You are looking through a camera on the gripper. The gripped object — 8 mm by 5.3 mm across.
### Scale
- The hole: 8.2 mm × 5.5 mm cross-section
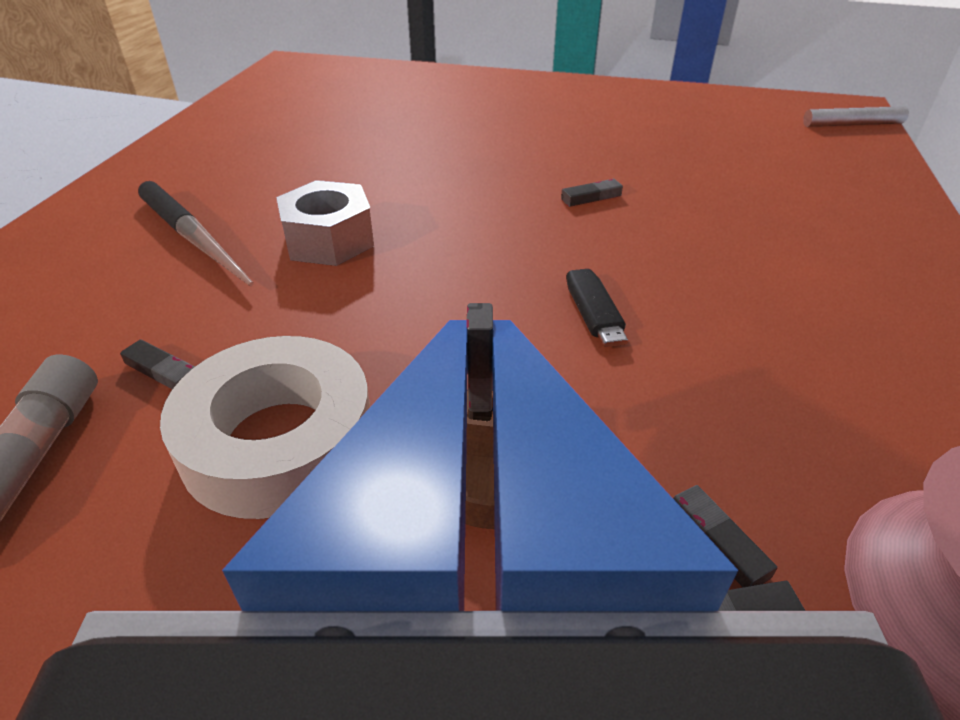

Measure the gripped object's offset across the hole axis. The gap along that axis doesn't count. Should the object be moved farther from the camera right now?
Yes
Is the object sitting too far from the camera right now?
No
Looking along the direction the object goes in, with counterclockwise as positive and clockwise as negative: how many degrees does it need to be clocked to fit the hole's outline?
-9°
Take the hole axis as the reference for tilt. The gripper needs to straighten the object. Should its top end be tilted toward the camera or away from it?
away
